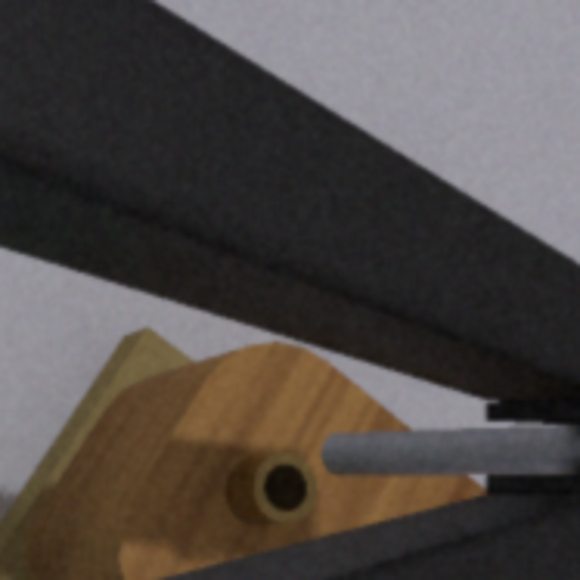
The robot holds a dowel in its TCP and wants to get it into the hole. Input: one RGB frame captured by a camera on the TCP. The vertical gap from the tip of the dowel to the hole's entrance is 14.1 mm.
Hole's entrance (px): (285, 487)
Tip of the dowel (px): (335, 454)
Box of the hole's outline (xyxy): [264, 463, 307, 511]
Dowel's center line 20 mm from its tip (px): (469, 451)
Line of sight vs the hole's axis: 30°
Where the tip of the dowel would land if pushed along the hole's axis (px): (270, 465)

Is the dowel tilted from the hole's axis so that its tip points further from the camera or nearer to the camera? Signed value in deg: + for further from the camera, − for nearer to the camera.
-8

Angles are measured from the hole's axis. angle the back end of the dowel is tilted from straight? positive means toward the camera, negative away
-8°

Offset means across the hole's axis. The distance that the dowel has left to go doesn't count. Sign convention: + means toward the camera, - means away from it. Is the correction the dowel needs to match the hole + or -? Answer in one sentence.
The correction is -.

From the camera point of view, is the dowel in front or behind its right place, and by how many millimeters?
In front, 1.5 mm

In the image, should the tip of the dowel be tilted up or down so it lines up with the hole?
down
